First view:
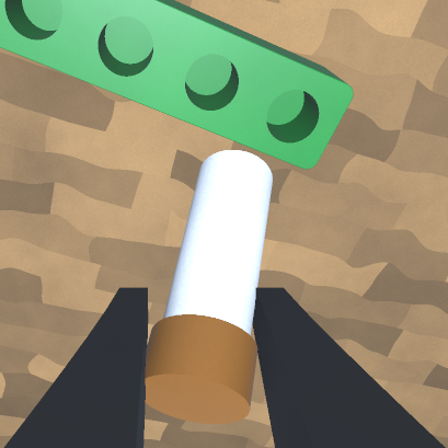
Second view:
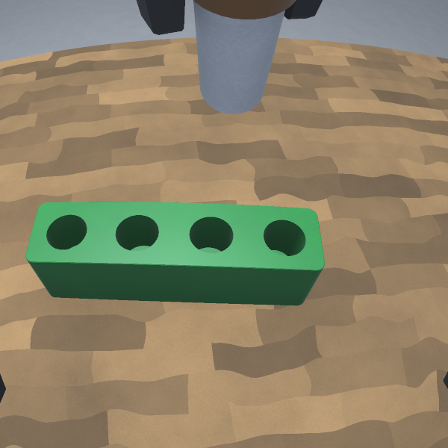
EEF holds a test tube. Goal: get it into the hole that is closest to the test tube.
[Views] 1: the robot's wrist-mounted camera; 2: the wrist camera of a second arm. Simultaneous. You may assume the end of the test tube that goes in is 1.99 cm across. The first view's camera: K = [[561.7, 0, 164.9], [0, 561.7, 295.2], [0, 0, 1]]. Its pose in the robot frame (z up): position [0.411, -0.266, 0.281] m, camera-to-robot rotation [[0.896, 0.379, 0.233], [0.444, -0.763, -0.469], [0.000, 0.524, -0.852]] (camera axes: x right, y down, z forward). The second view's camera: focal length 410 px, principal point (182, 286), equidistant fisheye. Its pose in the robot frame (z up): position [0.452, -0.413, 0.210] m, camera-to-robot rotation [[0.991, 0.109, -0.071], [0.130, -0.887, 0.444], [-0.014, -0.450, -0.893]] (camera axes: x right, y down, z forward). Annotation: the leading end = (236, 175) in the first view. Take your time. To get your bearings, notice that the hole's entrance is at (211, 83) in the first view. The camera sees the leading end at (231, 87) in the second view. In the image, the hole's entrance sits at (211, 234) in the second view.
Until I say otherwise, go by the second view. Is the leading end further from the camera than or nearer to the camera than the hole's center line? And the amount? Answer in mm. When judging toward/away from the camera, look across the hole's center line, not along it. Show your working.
Leading end at (231, 87), hole at (211, 234)
Gap along the axis ≈ 91.9 mm
Pushed straight in, it lands at (216, 244)
Its miss has a component of 9.4 px nearer to the camera
Scale that way ≈ 1.7 px/mm
Offset = 9.4 / 1.7 = 5.5 mm
Answer: 5.5 mm nearer
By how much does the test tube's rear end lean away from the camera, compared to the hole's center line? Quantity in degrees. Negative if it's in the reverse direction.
-28
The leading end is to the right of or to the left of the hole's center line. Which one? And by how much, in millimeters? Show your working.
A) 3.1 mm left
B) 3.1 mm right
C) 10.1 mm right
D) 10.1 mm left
Leading end at (231, 87), hole at (211, 234)
Gap along the axis ≈ 91.9 mm
Pushed straight in, it lands at (216, 244)
Its miss has a component of 6.3 px to the right
Scale that way ≈ 2.04 px/mm
Offset = 6.3 / 2.04 = 3.1 mm
Answer: B
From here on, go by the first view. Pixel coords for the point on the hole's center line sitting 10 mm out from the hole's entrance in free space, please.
(213, 88)
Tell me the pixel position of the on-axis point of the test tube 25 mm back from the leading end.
(222, 246)
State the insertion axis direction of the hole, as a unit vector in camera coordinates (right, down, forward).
[0.00, -0.52, 0.85]
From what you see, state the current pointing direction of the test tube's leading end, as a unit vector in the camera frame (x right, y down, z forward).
[0.20, -0.82, 0.53]
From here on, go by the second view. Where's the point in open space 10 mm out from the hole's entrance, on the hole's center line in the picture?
(212, 222)
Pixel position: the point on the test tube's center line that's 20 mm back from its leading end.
(235, 54)
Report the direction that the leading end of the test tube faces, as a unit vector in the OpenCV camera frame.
[0.07, -0.02, 1.00]
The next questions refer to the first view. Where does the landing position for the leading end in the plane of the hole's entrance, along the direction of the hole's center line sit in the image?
(212, 99)
